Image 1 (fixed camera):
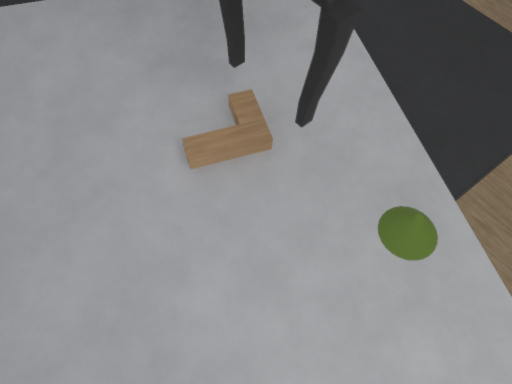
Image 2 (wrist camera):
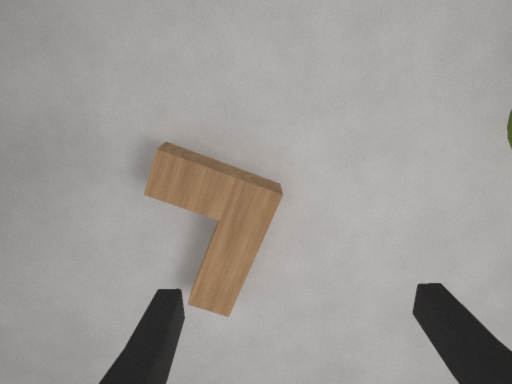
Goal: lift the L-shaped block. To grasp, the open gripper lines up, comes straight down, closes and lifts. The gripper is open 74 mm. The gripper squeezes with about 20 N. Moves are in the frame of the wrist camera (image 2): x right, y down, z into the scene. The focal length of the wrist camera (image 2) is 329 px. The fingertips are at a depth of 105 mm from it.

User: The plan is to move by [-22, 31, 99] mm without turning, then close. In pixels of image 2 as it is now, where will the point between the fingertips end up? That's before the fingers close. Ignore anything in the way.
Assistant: [242, 299]

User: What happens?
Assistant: It's held firmly, and lifts cleanly.

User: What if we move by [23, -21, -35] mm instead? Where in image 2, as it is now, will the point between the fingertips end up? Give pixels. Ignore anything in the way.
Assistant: [429, 260]

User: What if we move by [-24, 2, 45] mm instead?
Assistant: [232, 274]

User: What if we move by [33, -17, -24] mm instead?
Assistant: [444, 266]

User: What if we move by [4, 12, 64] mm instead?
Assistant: [291, 283]
